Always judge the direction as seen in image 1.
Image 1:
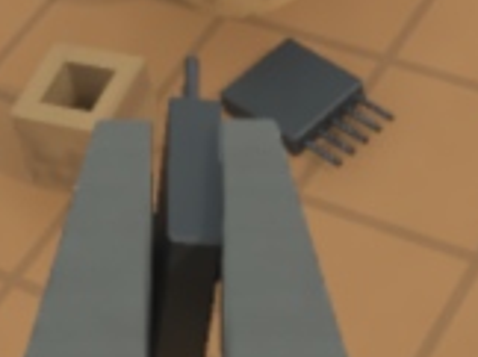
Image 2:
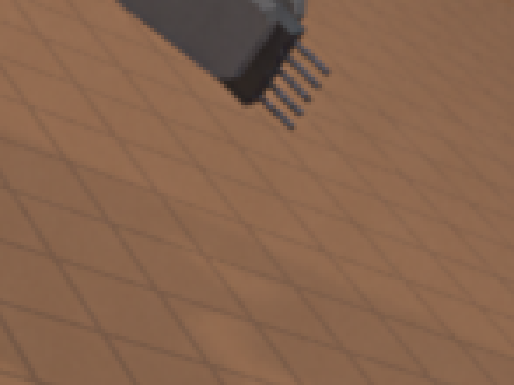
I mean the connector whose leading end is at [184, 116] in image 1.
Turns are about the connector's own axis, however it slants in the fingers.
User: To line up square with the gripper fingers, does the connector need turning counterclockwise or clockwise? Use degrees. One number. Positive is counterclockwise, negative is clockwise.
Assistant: 6

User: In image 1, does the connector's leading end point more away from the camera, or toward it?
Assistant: away

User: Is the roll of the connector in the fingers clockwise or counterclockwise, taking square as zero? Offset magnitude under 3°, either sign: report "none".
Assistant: clockwise
